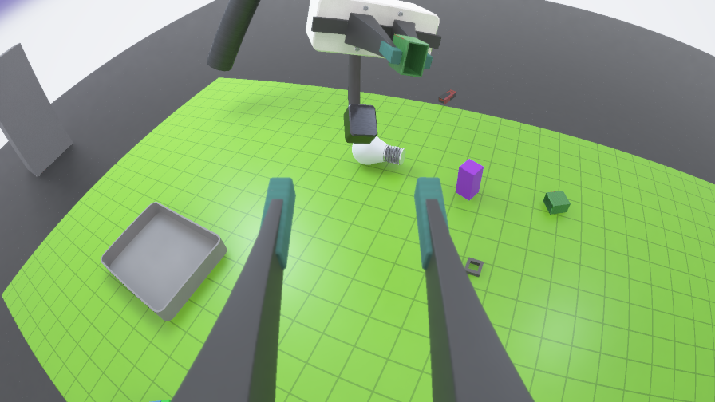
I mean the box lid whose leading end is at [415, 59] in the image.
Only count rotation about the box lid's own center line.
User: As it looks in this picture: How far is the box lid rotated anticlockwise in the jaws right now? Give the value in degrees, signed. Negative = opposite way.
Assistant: 0
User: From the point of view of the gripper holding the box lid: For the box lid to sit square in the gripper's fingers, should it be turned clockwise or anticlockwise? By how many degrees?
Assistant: 0 deg
